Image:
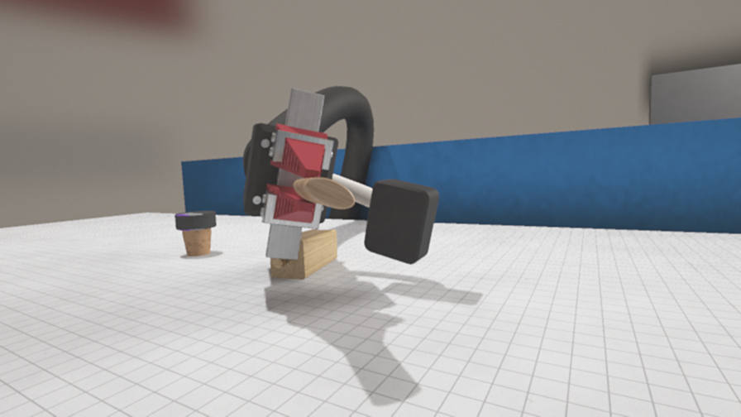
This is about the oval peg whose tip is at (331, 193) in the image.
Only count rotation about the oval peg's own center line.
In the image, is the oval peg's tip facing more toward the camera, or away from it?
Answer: Toward

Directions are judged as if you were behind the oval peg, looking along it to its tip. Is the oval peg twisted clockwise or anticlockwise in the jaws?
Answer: Anticlockwise

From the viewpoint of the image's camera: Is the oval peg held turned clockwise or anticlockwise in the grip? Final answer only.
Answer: Clockwise

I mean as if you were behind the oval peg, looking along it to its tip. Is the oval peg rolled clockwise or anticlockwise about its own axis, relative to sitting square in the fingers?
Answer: Anticlockwise

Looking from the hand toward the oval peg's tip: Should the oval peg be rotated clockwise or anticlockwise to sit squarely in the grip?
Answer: Clockwise
